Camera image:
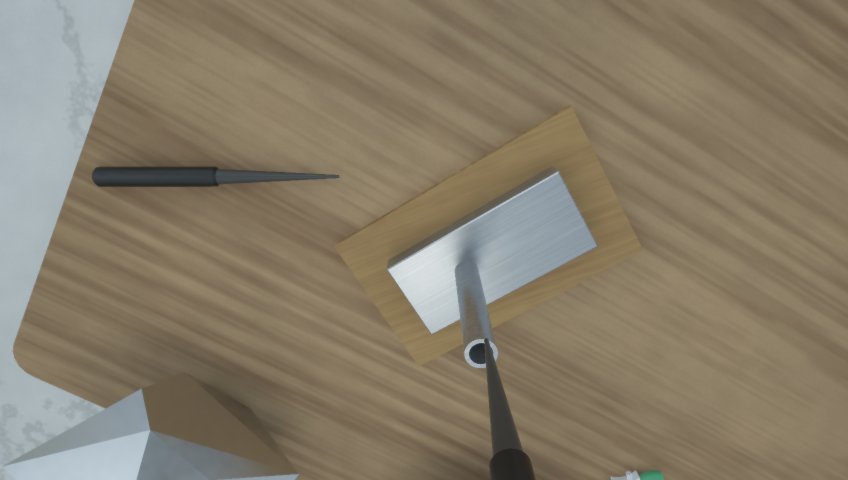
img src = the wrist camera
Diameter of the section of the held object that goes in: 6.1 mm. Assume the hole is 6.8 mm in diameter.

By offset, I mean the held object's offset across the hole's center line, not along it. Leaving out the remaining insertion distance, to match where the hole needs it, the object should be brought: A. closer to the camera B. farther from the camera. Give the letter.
B
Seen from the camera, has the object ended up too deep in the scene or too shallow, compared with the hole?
Too shallow
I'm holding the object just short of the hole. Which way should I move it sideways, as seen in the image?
Left.
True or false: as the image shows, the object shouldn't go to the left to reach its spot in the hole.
False
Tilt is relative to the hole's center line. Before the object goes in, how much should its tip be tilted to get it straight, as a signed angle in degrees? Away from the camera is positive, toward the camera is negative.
-2°
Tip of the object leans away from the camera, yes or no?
Yes
